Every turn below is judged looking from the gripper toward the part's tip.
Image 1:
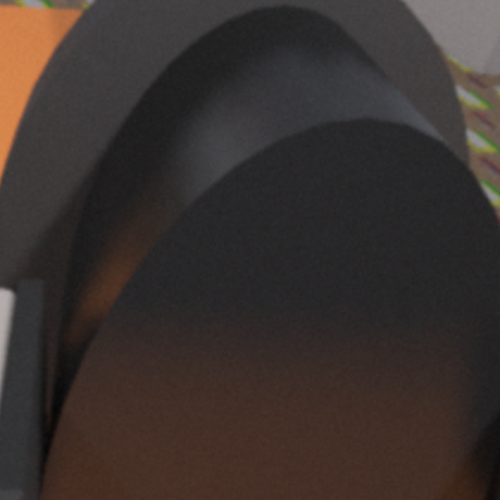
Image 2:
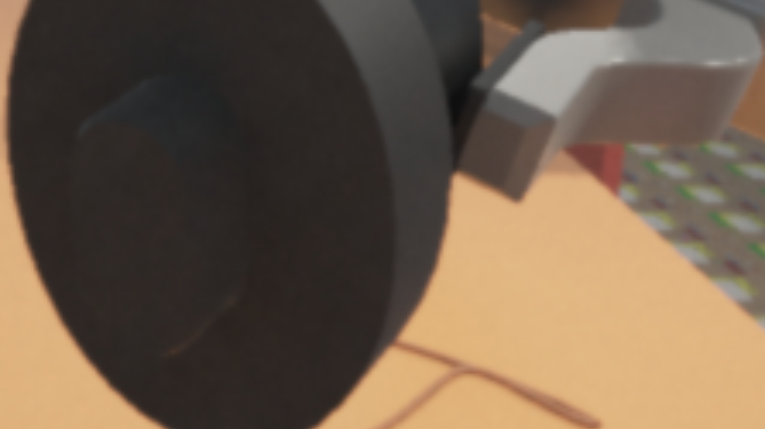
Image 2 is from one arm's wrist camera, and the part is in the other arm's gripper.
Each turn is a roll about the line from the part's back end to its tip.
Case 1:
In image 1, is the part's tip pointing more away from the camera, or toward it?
Away
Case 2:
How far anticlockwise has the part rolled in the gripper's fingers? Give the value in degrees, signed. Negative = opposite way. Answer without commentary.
-18
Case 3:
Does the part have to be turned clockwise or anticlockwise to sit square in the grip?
Anticlockwise
